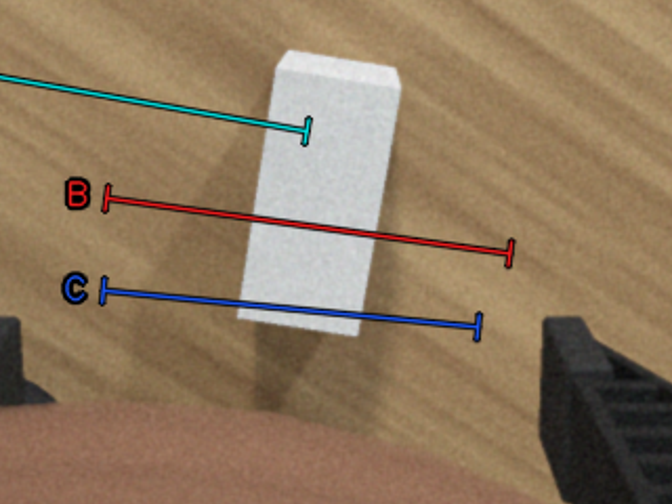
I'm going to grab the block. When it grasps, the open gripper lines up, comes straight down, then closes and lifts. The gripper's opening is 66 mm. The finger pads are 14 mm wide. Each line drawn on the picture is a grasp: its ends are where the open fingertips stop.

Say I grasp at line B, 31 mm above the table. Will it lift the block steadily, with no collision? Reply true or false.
false
